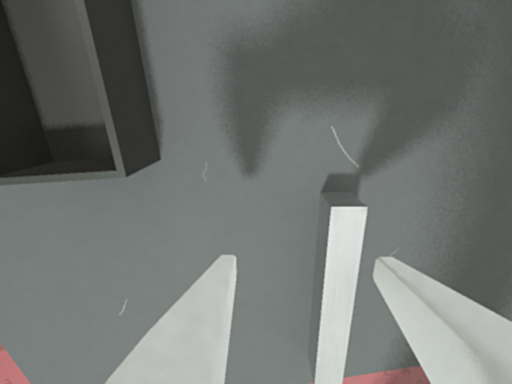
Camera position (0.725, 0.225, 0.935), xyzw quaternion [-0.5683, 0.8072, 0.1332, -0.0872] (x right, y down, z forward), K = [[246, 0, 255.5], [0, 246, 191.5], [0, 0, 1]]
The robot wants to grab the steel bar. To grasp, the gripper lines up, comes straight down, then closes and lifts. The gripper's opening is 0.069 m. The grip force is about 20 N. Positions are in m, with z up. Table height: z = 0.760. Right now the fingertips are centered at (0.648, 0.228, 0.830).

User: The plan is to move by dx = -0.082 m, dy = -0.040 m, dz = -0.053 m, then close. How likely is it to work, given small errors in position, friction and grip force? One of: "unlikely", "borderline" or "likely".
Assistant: unlikely
